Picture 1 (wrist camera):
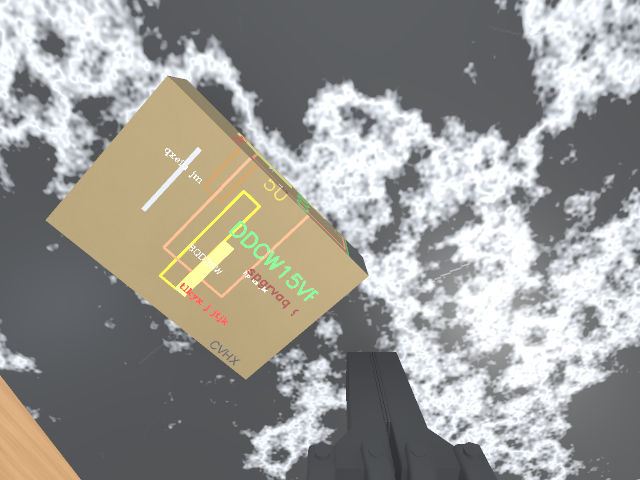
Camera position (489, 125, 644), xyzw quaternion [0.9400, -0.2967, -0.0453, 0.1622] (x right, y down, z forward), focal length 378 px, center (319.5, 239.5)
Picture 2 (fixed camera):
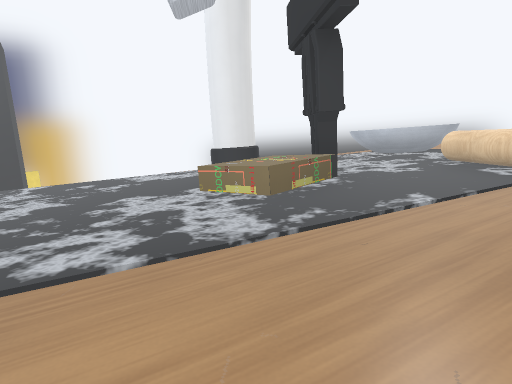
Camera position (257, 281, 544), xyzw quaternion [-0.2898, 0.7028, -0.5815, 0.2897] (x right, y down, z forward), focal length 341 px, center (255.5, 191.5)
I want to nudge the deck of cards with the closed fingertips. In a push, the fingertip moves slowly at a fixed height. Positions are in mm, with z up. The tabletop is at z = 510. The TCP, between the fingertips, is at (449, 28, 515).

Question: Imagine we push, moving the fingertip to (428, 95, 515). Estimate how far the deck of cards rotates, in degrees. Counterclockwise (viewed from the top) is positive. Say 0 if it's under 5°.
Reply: -17

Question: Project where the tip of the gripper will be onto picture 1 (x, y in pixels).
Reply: (227, 276)

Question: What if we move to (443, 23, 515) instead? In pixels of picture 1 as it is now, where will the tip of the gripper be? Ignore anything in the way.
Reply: (365, 385)

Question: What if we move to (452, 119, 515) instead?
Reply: (236, 186)

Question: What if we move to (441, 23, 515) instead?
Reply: (361, 386)
